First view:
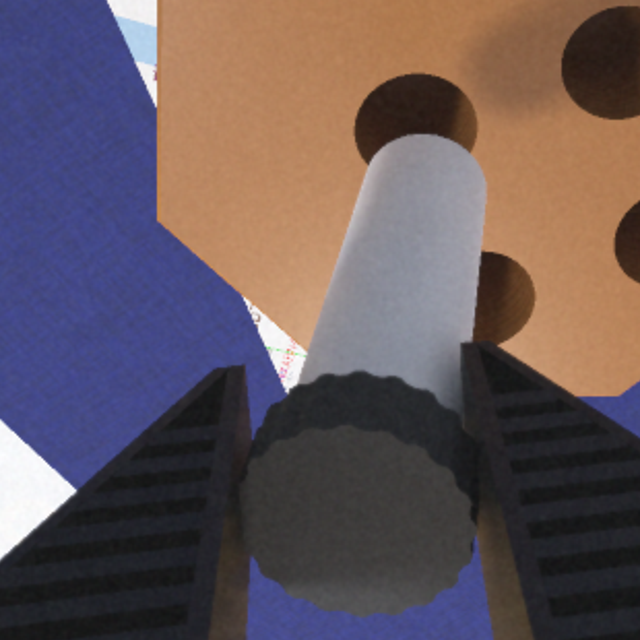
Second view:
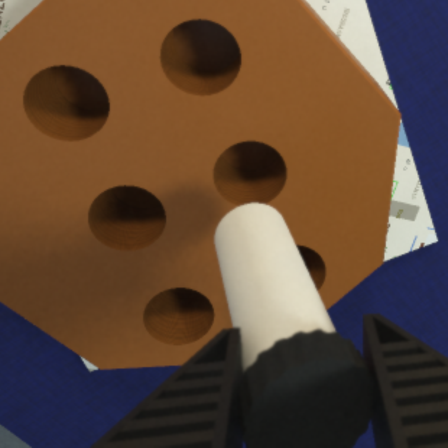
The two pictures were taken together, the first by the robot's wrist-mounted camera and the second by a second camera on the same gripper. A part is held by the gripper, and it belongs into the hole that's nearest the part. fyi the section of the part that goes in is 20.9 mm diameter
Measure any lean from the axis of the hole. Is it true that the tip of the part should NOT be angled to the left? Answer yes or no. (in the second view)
yes

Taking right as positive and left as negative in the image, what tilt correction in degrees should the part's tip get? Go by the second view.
10°

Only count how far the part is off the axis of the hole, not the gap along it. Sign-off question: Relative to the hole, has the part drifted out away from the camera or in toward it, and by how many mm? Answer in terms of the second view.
Out away from the camera, 5.0 mm

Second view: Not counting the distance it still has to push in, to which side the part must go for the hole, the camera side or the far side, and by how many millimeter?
To the camera side, 5.0 mm.
